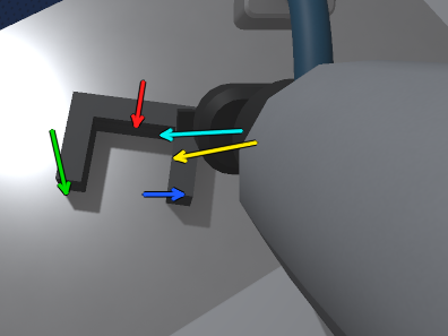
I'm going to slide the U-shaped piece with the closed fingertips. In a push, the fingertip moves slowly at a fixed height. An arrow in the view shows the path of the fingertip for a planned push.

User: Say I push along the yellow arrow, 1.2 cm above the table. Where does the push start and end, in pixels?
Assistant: From (255, 142) to (175, 158)

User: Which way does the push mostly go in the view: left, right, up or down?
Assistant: left

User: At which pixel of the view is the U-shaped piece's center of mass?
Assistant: (133, 139)

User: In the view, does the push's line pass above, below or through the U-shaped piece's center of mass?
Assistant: Below it

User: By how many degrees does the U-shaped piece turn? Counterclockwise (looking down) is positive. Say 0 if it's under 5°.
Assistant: -7
